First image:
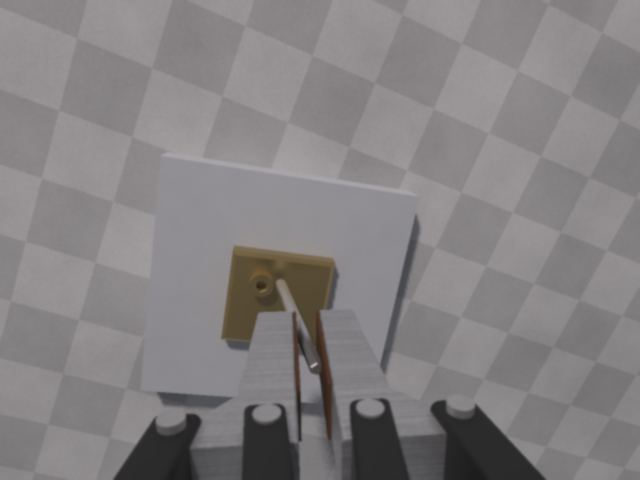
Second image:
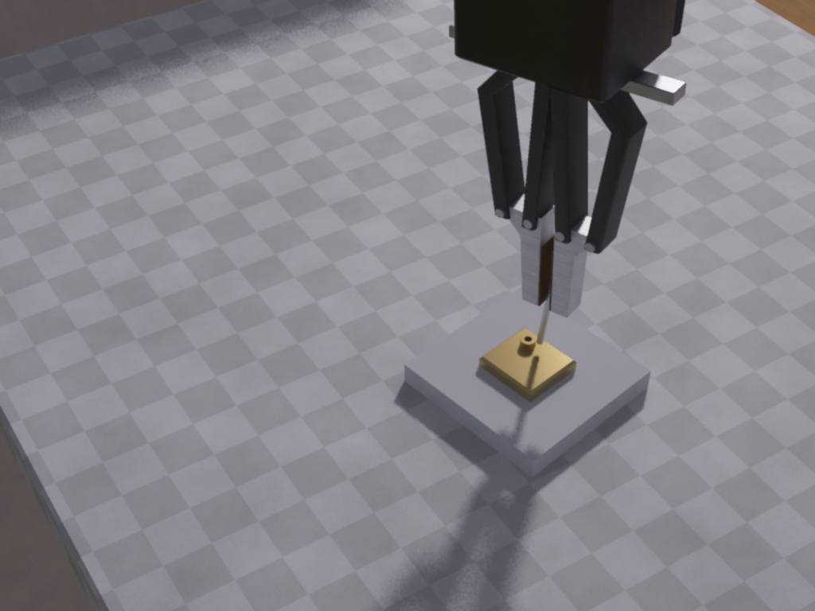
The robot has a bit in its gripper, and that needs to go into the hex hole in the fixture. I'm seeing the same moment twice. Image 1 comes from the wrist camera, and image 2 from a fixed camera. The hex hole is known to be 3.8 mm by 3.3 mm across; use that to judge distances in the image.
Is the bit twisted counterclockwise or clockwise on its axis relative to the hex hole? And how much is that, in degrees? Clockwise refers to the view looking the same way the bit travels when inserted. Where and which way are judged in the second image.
10° counterclockwise
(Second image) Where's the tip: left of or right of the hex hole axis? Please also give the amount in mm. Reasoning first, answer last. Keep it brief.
Tip at x=539, y=342, hex hole at x=528, y=338
Gap along the axis ≈ 0.3 mm
Pushed straight in, it lands at x=539, y=343
Its miss has a component of 11.8 px right
Scale that way ≈ 2.05 px/mm
Offset = 11.8 / 2.05 = 5.8 mm
Answer: 5.8 mm right
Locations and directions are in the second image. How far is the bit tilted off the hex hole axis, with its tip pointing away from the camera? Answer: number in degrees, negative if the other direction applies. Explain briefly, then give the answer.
If it were straight, the bit would be seen about 47° from end-on
It's seen about 41° from end-on
Its back end leans 47 - 41 = 6° closer to the camera, so its tip points farther from the camera
Answer: 6
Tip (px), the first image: x=280, y=283
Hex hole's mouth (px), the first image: x=261, y=286
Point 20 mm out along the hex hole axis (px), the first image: x=262, y=312
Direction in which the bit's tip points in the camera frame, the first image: [-0.25, -0.31, 0.92]
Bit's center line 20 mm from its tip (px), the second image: x=545, y=315
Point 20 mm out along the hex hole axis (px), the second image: x=530, y=308
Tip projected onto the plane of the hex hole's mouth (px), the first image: x=280, y=282
